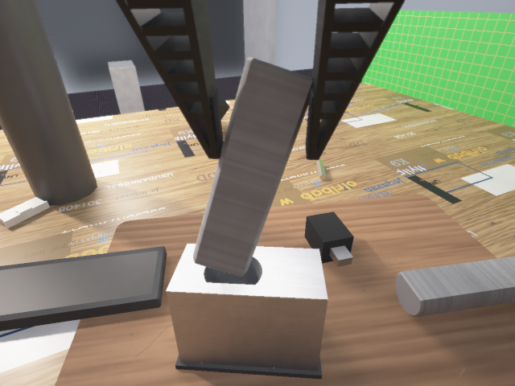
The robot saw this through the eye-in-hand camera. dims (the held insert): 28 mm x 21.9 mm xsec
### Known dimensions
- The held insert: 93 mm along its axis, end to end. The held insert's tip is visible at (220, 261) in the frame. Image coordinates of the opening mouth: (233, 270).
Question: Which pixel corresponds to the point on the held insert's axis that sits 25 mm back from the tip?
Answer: (234, 219)
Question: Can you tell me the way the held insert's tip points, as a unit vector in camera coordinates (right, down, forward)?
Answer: [-0.30, 0.87, 0.38]
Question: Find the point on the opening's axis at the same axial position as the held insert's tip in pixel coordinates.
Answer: (232, 259)
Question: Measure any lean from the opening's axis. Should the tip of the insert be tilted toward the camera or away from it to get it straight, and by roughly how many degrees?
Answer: Away from the camera, 2°
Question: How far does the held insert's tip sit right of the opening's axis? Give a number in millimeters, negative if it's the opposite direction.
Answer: -6
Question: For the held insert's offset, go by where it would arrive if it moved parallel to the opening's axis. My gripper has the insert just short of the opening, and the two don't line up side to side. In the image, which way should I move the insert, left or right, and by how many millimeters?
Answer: Right, 6 mm
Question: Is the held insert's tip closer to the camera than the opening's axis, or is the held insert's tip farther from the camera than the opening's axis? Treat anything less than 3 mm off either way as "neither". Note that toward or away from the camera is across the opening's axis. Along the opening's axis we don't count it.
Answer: neither
